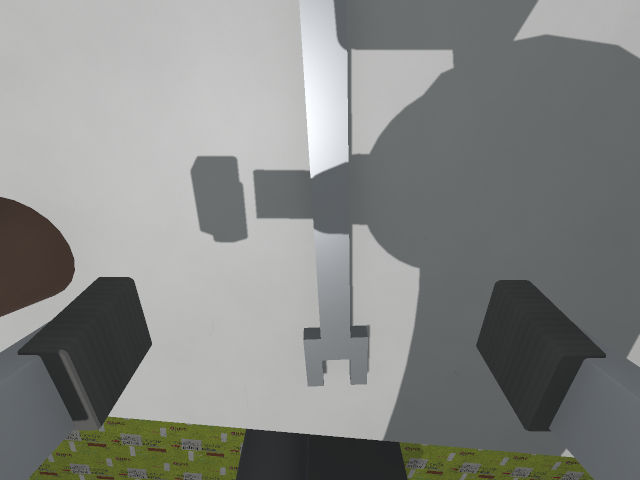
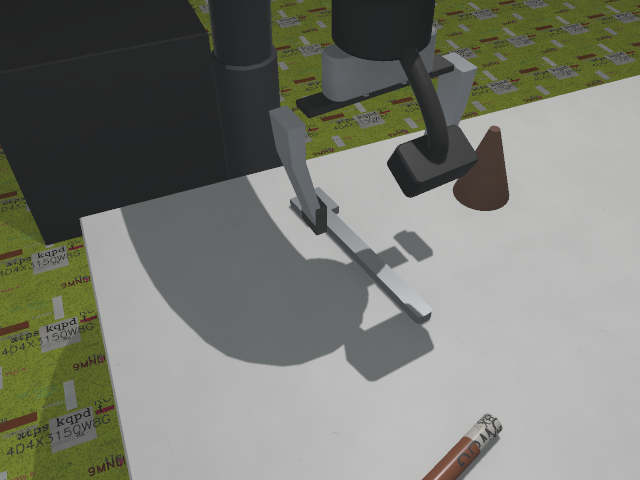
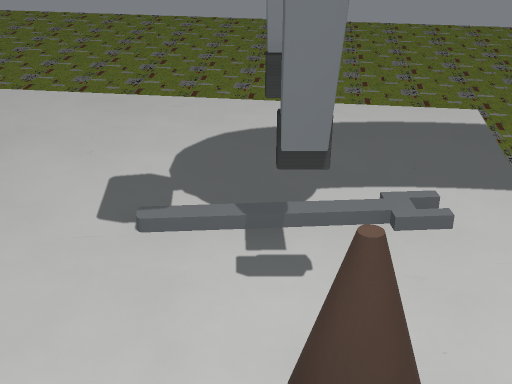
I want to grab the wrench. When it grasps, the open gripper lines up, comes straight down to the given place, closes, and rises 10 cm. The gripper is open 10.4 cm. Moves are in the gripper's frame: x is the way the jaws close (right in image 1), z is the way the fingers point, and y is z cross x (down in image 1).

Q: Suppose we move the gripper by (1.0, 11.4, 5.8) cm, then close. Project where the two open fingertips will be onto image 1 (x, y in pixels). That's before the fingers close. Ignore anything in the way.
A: (247, 397) and (414, 398)

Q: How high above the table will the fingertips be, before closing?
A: 0.8 cm

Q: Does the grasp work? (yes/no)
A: no

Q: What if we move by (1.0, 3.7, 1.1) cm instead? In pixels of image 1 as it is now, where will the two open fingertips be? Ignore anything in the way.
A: (206, 370) and (473, 372)

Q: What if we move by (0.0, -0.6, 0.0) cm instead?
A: (140, 297) and (488, 299)

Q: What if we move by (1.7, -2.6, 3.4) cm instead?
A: (221, 196) and (505, 200)

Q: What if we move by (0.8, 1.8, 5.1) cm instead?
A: (221, 272) and (441, 274)

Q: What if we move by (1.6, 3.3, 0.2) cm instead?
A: (213, 382) and (503, 383)

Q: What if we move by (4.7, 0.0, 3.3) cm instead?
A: (302, 259) and (562, 261)

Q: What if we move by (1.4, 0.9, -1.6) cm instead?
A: (175, 378) and (553, 380)

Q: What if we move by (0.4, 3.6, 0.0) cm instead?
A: (179, 394) and (471, 395)
